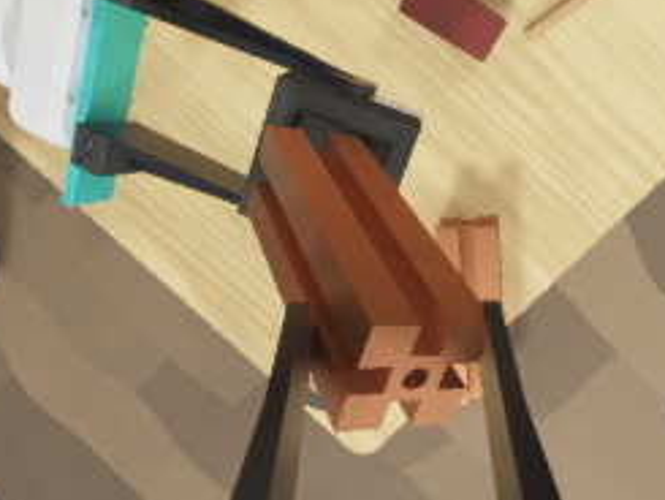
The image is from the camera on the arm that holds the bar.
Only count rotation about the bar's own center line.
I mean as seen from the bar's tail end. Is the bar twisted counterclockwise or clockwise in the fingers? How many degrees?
clockwise, 18.8°

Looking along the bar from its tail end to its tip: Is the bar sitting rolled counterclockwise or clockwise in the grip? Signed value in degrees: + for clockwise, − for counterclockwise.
18.8

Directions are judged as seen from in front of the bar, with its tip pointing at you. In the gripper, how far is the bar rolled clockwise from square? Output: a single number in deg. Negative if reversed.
-18.8

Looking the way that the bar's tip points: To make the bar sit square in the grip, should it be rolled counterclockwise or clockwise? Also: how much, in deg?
counterclockwise, 18.8°
